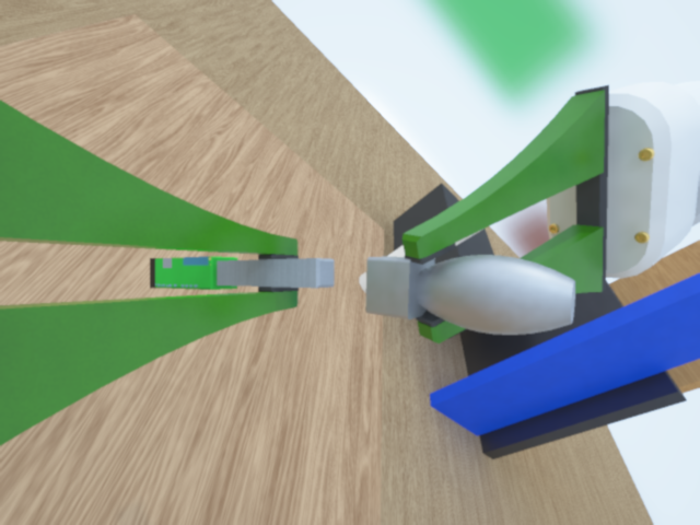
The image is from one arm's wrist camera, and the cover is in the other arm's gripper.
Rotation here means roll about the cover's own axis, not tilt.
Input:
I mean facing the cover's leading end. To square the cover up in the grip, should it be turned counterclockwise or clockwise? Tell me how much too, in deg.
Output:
clockwise, 23°
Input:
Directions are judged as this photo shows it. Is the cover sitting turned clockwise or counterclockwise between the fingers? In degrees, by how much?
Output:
clockwise, 23°
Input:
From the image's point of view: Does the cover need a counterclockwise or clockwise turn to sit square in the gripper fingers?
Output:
counterclockwise
